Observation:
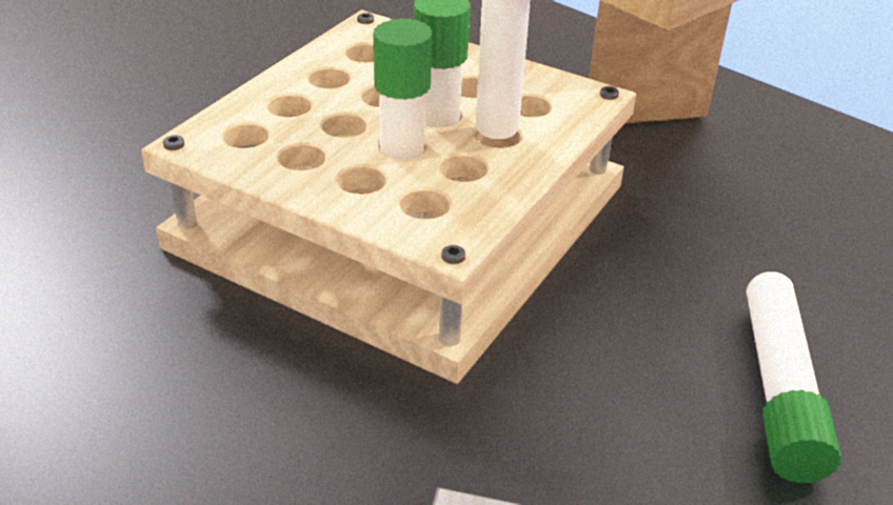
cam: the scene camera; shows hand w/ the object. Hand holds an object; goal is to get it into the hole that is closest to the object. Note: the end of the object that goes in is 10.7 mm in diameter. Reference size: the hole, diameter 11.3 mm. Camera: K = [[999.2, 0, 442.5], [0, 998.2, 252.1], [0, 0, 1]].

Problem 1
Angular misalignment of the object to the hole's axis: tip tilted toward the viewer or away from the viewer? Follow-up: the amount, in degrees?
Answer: Away, 0.2 degrees
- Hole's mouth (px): (498,134)
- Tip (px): (497,128)
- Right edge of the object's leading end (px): (516,129)
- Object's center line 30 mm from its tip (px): (505,16)
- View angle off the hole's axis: 58.0 degrees
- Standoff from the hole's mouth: 2.1 mm
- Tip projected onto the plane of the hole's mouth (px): (496,135)
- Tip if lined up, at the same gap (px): (498,127)
